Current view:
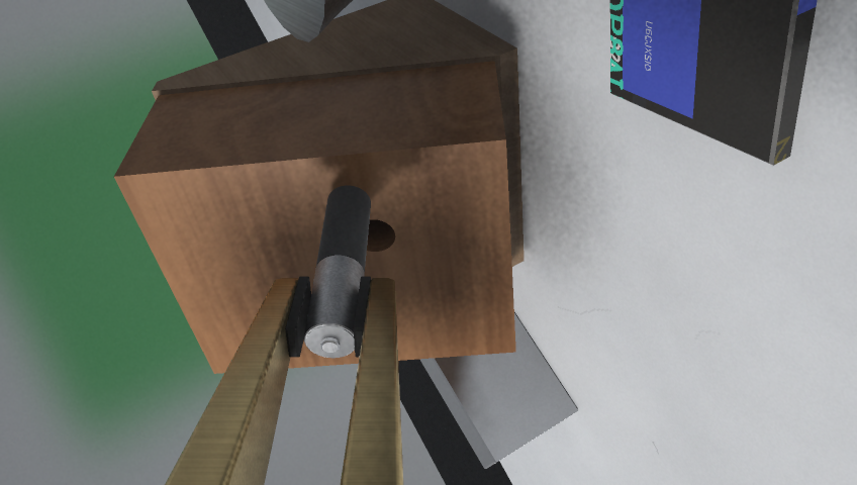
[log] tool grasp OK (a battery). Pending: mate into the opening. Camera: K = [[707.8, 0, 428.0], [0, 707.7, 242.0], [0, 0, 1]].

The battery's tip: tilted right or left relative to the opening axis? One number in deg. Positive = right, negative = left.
0
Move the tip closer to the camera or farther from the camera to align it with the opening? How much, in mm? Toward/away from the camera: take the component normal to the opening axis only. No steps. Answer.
Farther, 13.2 mm
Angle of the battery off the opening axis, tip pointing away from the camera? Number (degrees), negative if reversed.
0
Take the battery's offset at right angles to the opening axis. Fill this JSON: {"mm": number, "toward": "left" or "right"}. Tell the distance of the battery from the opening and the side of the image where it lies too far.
{"mm": 7.0, "toward": "left"}
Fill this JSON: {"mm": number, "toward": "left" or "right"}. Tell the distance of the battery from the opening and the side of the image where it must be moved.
{"mm": 7.0, "toward": "right"}
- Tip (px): [349, 201]
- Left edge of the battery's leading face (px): [328, 199]
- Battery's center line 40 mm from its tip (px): [332, 327]
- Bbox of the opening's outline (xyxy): [352, 219, 395, 251]
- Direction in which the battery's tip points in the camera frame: [0.00, -0.67, 0.74]
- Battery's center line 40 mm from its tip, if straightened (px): [332, 327]
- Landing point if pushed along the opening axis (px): [350, 193]
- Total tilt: 0°
